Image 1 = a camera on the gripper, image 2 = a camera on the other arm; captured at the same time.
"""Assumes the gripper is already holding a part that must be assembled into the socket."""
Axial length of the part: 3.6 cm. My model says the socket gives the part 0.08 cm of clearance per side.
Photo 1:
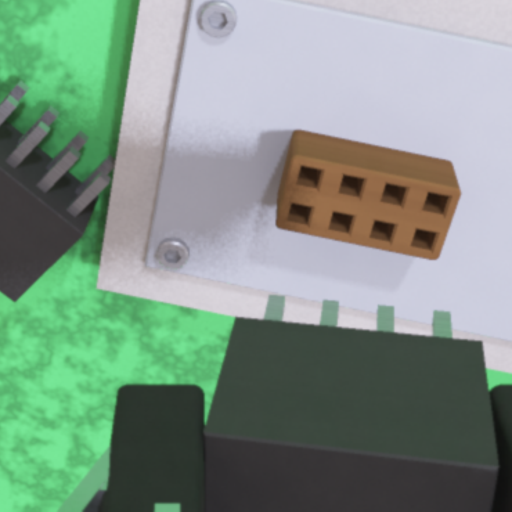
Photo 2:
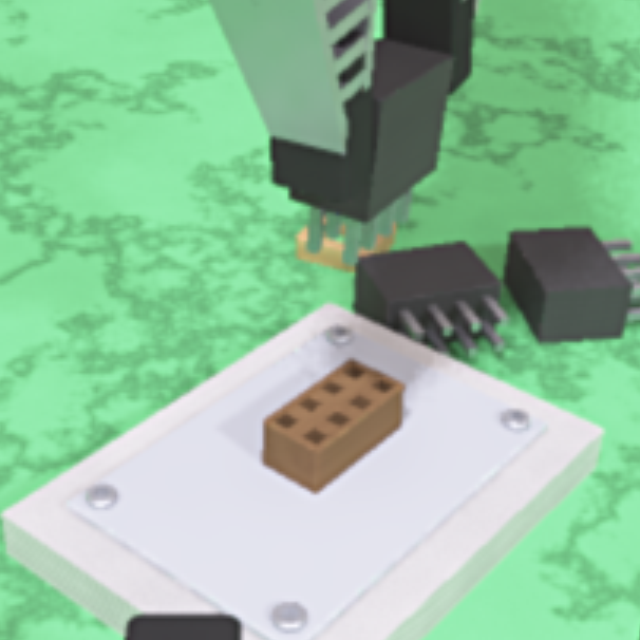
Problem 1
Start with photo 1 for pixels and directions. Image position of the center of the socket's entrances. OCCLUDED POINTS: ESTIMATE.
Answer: [366, 210]
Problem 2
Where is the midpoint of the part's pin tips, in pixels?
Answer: [356, 332]
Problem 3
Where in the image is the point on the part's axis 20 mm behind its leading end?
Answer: [349, 419]
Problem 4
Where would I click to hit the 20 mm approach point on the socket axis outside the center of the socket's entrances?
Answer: [373, 267]
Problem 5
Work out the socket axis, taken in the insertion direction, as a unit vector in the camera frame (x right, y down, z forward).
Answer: [0.08, -0.45, 0.89]
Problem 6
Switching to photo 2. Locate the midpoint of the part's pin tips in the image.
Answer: [358, 235]
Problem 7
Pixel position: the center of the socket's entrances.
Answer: [335, 401]
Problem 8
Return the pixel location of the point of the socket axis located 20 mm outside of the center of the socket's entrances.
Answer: [339, 325]
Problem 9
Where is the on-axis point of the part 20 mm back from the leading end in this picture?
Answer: [370, 143]
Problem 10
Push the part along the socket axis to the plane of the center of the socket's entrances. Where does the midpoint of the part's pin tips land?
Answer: [348, 394]
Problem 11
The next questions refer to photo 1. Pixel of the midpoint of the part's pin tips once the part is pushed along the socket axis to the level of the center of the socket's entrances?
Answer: [347, 202]
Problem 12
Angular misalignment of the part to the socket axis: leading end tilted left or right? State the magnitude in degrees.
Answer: 5 degrees right
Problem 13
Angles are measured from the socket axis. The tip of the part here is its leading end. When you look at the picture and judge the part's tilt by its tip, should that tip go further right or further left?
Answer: The tip should go further left.
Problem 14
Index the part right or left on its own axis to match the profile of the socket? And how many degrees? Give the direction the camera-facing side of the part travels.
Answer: 11 degrees right
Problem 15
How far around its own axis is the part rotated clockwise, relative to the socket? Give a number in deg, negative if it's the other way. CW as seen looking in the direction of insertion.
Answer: -11
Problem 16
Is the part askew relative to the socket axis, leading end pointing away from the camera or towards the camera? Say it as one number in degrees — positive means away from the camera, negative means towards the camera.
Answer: 2
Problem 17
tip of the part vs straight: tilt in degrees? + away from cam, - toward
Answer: +2°
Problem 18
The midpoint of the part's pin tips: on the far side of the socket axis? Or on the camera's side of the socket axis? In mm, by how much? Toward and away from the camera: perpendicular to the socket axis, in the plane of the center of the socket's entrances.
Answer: 2 mm to the camera's side
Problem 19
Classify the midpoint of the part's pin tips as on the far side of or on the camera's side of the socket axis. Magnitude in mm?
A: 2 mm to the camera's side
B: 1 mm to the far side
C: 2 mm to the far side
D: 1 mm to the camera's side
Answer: A
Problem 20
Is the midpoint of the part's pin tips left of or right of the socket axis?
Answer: Left
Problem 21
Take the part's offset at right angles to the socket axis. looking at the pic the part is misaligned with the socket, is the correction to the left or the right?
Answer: to the right
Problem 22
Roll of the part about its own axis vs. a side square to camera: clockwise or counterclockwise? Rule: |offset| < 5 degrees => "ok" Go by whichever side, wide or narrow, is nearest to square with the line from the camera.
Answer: ok
